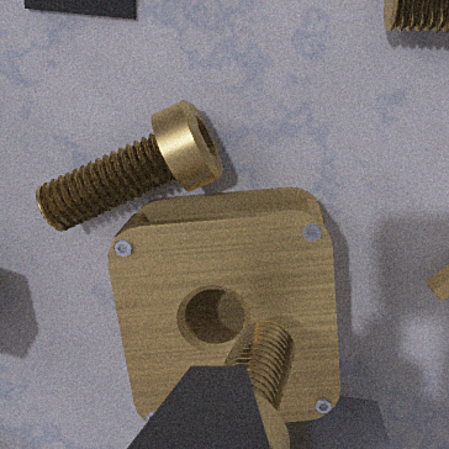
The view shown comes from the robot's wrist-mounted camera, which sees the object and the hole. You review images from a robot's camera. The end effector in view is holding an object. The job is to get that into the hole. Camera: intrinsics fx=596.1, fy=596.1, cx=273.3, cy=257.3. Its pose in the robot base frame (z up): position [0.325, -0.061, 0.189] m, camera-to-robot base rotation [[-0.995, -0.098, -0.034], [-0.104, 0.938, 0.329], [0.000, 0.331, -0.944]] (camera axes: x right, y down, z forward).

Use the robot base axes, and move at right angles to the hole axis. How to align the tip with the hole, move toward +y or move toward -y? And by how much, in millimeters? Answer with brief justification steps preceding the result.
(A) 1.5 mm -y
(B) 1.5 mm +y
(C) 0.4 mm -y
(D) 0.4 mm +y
Move to the right ≈ -15.2 mm, along [-1.00, 0.02, 0.00]
Move further from the camera ≈ 1.8 mm, along [0.02, 1.00, 0.00]
y: -15.2 × 0.02 + 1.8 × 1.0 = 1.5 mm
So: B

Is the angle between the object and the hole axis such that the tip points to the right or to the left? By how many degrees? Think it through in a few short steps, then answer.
Tip at (266, 346)
10 mm back along its center line: (259, 364)
If it were straight, that would be at (266, 365)
The difference has a component of 7.0 px to the left
At about 4.05 px/mm, that's 7.0 / 4.05 = 1.7 mm
Its tail end leans asin(1.7 / 10) = 10° that way, so its tip points to the right
So: right, 10°

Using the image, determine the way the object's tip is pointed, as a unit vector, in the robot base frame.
[-0.17, 0.01, -0.98]

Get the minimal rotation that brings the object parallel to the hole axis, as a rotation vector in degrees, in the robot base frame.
[-1, -10, 0]

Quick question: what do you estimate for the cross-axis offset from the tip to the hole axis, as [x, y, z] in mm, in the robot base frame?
[15.2, 1.5, 0.0]
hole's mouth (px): (214, 319)
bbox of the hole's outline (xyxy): [183, 291, 244, 346]
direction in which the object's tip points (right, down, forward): [0.17, -0.30, 0.94]
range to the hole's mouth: 17.3 cm
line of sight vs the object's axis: 28°
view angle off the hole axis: 26°
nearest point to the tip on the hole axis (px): (208, 346)
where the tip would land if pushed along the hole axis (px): (267, 320)
